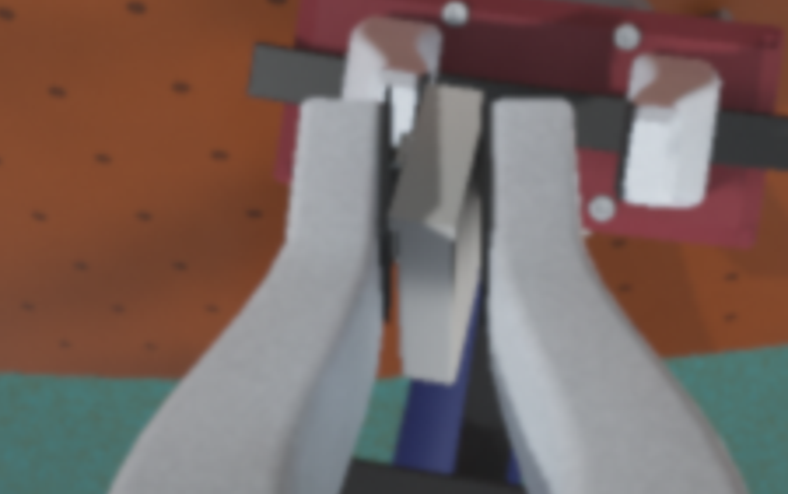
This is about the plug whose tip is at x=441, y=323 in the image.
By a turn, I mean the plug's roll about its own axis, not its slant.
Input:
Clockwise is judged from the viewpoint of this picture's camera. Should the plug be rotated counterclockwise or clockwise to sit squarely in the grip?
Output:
Counterclockwise

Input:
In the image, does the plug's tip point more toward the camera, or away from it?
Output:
Away

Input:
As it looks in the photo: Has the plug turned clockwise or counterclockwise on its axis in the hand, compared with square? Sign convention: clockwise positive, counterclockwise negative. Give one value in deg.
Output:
11

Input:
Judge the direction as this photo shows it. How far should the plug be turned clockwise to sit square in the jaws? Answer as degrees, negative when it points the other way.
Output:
-11

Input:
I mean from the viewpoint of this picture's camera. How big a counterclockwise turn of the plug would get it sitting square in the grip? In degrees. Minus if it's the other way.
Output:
11
